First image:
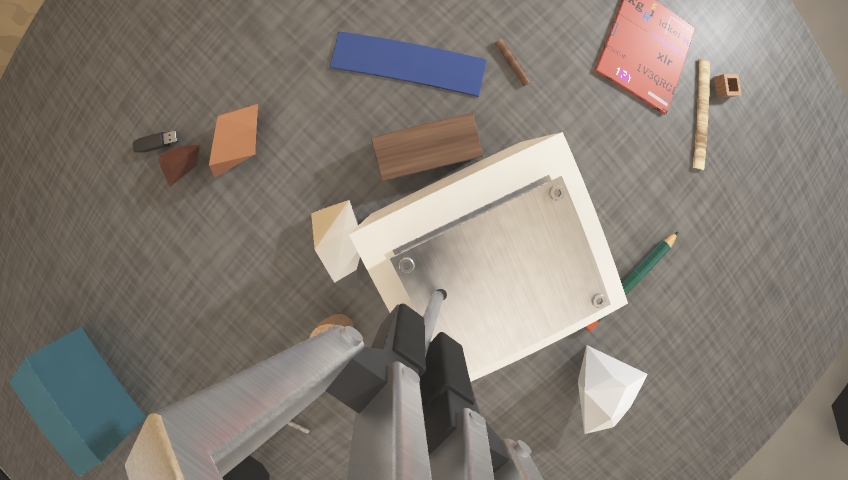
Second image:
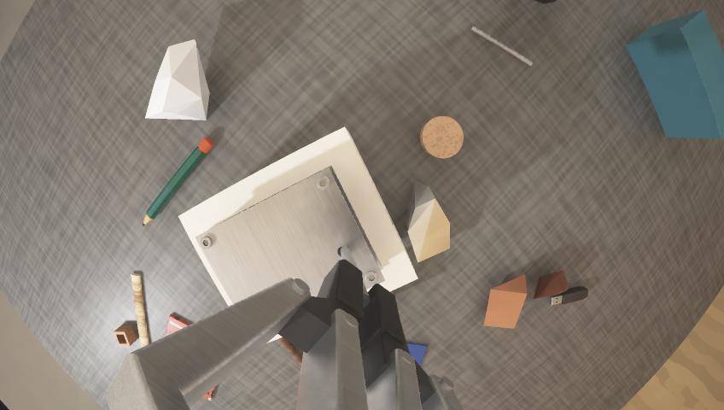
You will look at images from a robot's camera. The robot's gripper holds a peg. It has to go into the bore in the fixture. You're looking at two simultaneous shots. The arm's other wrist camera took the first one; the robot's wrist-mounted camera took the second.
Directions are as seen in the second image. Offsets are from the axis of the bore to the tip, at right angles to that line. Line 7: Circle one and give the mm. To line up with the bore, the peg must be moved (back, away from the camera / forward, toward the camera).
Back, away from the camera, 0.9 mm

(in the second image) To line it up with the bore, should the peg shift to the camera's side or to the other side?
the other side

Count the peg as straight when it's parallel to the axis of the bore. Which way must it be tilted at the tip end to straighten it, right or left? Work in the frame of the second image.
right

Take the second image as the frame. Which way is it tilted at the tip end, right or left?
left

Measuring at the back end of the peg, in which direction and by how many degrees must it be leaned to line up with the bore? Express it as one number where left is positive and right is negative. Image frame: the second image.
+8°

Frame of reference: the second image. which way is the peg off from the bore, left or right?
right

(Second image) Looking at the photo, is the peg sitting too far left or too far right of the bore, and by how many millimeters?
Too far right, 1.3 mm
